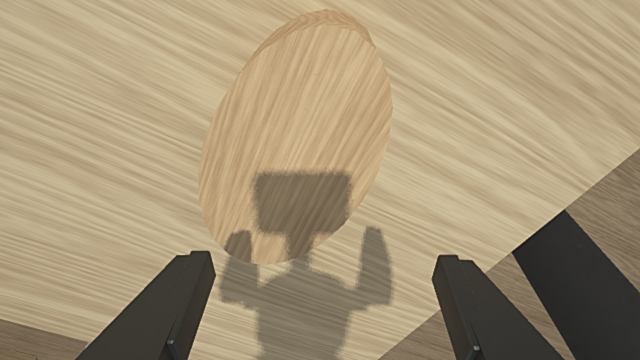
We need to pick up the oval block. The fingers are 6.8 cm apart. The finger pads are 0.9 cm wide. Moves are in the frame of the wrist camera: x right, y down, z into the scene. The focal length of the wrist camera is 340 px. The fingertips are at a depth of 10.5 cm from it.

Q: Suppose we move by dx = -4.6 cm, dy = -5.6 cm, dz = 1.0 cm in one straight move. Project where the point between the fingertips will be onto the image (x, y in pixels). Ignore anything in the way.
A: [186, 91]

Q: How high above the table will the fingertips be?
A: 6.3 cm

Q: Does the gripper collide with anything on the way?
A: No.
